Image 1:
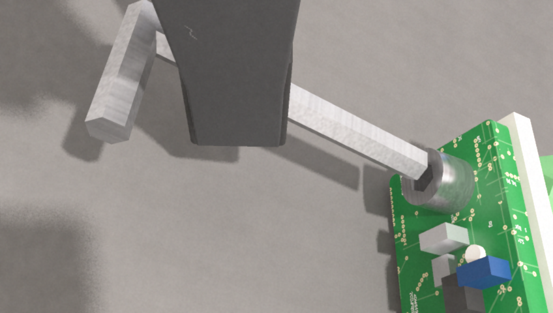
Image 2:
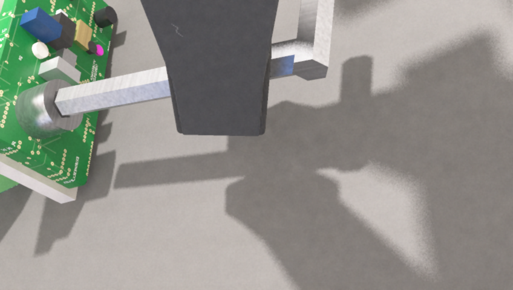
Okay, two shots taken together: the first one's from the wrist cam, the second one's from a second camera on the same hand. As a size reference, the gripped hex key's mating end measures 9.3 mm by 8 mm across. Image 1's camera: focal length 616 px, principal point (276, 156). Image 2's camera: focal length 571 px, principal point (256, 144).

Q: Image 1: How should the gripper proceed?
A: Swing the gripped hex key's tail end 6° down in the image and 5° closer to the camera, pivoting on its tip. Move the gripped hex key 2.3 mm down in the image and 0.8 mm farther from the camera. Then guide it straight in.
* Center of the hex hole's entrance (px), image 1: (421, 176)
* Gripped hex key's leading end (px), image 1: (418, 166)
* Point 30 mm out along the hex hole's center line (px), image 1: (335, 147)
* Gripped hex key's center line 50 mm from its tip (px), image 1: (264, 89)
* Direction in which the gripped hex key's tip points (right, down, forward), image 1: [0.84, 0.38, 0.38]
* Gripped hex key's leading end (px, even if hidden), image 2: (65, 102)
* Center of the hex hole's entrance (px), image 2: (64, 104)
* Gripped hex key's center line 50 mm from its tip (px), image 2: (199, 76)
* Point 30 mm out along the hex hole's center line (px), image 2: (140, 77)
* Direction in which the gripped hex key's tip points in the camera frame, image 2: [-0.87, 0.10, 0.48]
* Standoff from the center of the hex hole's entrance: 2.8 mm
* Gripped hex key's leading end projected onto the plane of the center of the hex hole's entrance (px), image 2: (58, 104)
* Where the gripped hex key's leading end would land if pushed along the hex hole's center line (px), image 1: (426, 169)
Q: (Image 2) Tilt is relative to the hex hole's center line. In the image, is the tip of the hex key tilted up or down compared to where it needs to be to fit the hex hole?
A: up
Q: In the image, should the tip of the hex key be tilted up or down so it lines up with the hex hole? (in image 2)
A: down
